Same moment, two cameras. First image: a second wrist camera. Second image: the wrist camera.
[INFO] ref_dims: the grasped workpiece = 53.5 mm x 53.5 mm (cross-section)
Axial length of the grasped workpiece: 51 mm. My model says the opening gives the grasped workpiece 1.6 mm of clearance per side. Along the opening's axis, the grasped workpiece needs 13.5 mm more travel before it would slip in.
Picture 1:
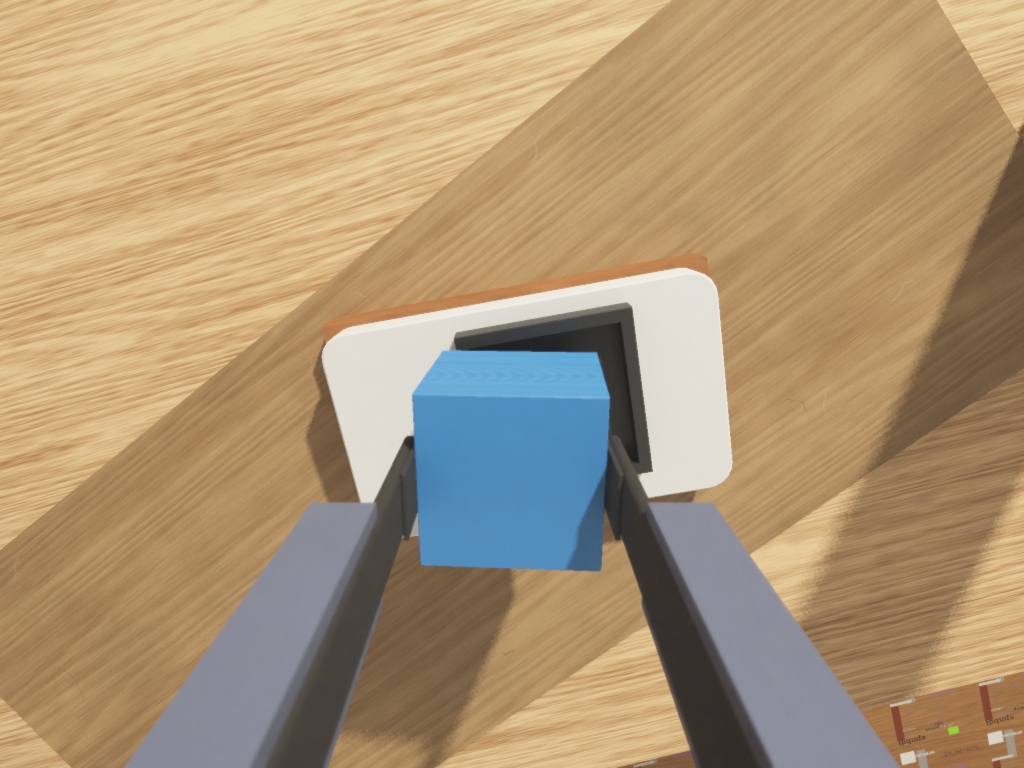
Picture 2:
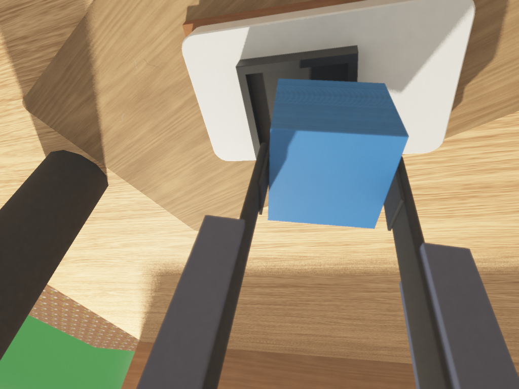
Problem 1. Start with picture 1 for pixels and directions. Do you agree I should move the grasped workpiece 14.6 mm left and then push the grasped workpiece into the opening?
Not yet. That move goes the wrong way. Tilt the grasped workpiece's back end 4° right, pivoting on its leading end. Turn it 10° counterclockwise, as seen from its back end. Move the grasped workpiece 14.6 mm right. Then push it straight in.
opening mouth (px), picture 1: (556, 407)
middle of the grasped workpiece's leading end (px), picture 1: (519, 423)
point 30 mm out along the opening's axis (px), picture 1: (563, 435)
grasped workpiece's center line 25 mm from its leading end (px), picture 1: (515, 450)
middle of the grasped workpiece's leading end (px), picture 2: (323, 127)
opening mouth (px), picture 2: (299, 115)
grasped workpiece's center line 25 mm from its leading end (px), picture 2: (325, 152)
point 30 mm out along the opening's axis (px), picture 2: (295, 143)
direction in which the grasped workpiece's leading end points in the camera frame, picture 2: [0.11, -0.67, 0.74]
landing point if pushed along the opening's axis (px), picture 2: (324, 115)
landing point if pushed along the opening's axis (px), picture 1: (518, 411)
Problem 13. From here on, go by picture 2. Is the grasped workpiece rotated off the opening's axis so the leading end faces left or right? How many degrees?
4° left
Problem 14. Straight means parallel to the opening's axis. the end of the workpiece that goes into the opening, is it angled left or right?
left
